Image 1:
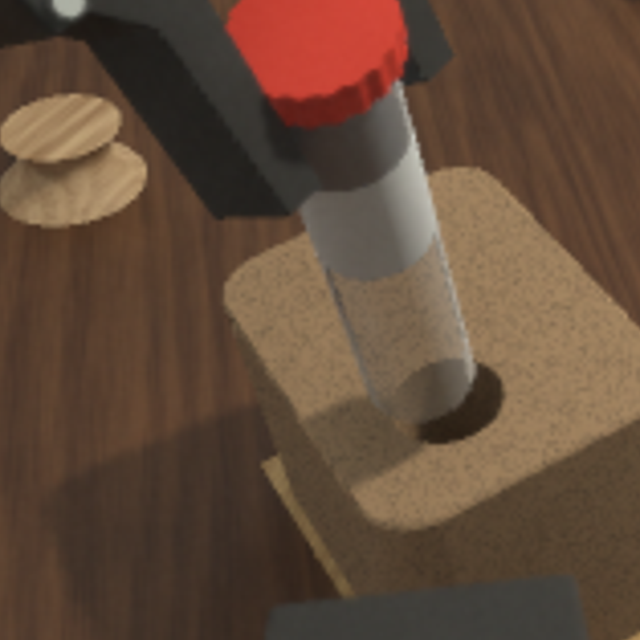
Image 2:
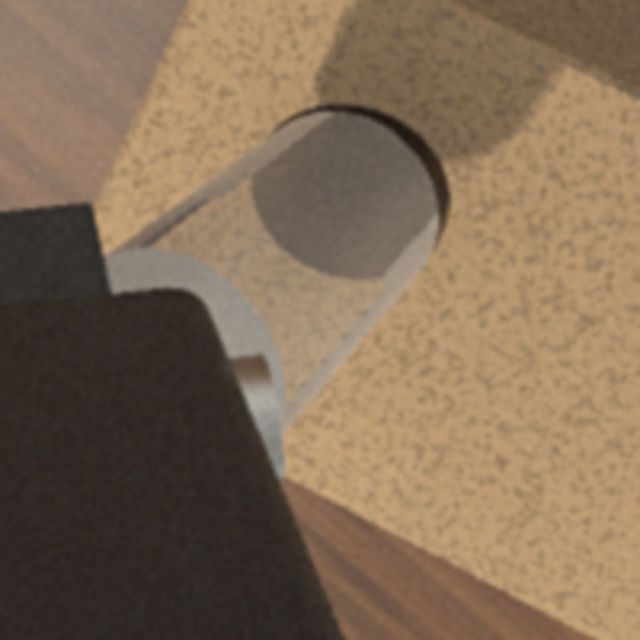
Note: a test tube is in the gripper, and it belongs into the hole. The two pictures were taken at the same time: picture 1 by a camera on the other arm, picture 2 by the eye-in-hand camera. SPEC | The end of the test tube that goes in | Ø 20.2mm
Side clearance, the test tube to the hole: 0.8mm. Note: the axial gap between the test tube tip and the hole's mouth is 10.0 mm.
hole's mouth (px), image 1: [447, 400]
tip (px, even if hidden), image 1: [420, 375]
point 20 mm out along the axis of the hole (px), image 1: [426, 324]
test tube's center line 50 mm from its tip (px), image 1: [370, 217]
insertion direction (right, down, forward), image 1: [0.19, 0.73, 0.66]
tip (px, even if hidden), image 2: [343, 203]
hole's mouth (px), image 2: [349, 193]
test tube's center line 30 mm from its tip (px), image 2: [241, 299]
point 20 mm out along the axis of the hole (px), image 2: [323, 285]
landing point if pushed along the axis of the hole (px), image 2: [355, 160]
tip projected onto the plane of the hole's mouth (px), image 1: [430, 413]
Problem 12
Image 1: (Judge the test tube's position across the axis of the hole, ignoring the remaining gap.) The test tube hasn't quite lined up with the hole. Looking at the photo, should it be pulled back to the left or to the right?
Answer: It should be pulled back to the right.
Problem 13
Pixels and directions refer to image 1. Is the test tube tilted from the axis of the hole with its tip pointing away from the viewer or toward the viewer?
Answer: away
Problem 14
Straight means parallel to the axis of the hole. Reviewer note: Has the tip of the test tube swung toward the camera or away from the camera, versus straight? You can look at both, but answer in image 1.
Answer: The tip has swung 14° away from the camera.
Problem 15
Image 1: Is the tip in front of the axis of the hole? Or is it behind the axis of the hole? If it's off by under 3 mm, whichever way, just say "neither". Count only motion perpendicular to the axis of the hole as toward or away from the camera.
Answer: neither
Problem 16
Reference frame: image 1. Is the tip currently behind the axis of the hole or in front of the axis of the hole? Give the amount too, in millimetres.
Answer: in front, 2 mm
